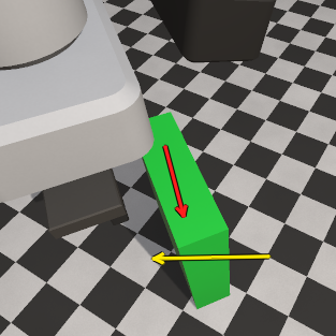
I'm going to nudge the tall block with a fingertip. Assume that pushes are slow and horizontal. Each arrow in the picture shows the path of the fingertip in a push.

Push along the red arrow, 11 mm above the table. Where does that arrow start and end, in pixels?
From (165, 146) to (183, 215)

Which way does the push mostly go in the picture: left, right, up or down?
down

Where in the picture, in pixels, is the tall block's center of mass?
(184, 217)

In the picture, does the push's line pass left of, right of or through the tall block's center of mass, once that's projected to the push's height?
Through it

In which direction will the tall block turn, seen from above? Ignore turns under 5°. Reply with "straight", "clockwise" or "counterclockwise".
straight
